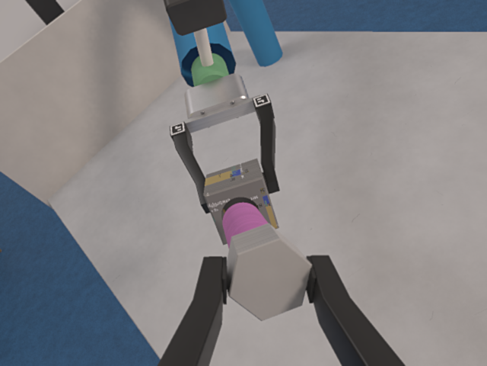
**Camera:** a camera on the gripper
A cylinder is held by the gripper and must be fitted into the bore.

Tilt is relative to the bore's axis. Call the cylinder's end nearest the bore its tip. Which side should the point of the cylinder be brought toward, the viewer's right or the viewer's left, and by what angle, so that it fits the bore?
The viewer's right, 6°

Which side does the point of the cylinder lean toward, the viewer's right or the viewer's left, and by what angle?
The viewer's left, 6°

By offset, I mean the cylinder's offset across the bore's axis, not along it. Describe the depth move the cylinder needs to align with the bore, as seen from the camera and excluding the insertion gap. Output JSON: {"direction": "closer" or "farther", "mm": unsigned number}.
{"direction": "farther", "mm": 10.6}

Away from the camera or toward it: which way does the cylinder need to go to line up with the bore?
away

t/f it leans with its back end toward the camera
true

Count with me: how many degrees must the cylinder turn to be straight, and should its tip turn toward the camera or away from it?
11 degrees, toward the camera.
